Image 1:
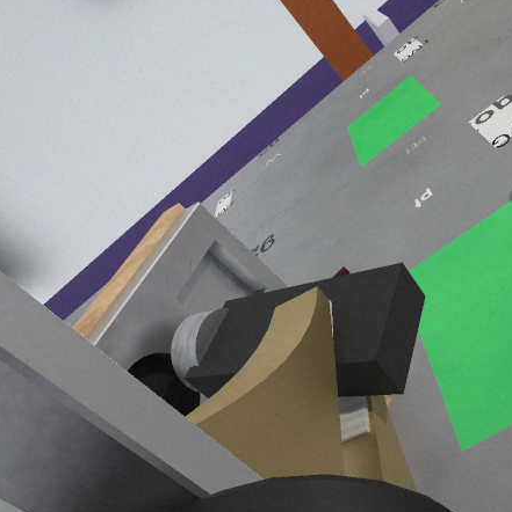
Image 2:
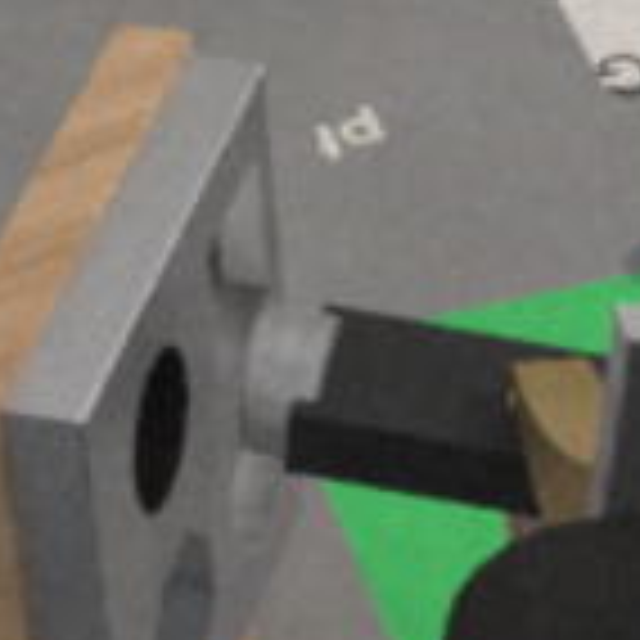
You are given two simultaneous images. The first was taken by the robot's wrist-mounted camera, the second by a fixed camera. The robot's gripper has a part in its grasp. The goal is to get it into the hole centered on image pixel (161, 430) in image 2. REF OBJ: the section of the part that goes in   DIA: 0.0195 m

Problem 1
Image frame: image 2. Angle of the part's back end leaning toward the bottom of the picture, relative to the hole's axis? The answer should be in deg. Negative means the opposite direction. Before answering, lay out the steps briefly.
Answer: Leading end at (253, 377)
30 mm back along its center line: (479, 419)
If it were straight, that would be at (476, 409)
The difference has a component of 8.8 px toward the bottom of the picture
At about 7.78 px/mm, that's 8.8 / 7.78 = 1.1 mm
Its back end leans asin(1.1 / 30) = 2° that way, so its leading end points toward the top of the picture
Answer: 2
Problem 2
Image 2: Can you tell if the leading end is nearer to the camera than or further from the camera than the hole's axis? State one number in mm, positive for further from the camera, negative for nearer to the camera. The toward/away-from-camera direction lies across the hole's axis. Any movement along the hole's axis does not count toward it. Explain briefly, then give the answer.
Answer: Image 2: leading end at (253, 377), hole at (161, 430)
Image 1: leading end at (201, 352), hole at (160, 397)
Let g be the gap along the axis, d the offset away from image 2's camera, and s the offset downward in image 2
s ≈ -8.5 mm
In image 2 it looks 10.9 mm out along the axis: 0.96 g + 0.29 d = 10.9
In image 1 it looks 9.6 mm out along the axis: 0.45 g + 0.86 d + 0.22 s = 9.6
Solving: g = 8.7 mm, d = 8.8 mm
Answer: 8.8
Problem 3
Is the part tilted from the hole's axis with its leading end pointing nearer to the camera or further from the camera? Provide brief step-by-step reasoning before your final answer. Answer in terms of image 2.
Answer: If it were straight, the part would be seen about 74° from end-on
It's seen about 82° from end-on
Its back end leans 82 - 74 = 8° further from the camera, so its leading end points nearer to the camera
Answer: Nearer
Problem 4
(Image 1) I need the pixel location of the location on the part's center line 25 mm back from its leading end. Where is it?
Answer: (275, 342)
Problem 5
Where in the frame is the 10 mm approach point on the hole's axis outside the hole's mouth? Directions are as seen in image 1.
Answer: (181, 396)
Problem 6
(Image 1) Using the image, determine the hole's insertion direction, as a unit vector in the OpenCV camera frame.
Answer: [-0.68, 0.22, 0.70]
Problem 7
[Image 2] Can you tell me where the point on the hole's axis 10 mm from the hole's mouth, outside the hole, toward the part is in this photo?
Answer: (235, 441)
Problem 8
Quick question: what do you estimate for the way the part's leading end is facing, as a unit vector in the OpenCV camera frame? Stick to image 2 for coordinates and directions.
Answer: [-0.98, -0.18, 0.02]
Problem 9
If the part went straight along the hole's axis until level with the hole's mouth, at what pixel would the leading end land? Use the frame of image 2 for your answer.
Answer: (189, 368)
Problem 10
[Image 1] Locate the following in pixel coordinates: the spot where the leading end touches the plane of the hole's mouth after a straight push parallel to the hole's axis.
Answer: (184, 355)
